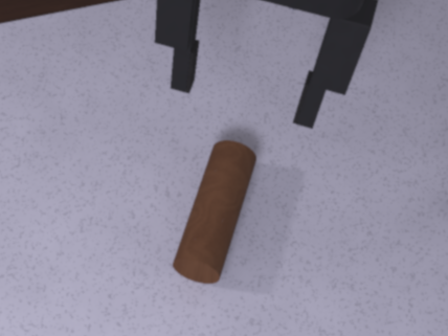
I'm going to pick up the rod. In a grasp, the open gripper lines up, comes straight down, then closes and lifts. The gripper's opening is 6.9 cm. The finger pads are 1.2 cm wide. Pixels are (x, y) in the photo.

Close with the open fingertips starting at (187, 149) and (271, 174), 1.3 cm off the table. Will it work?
Yes
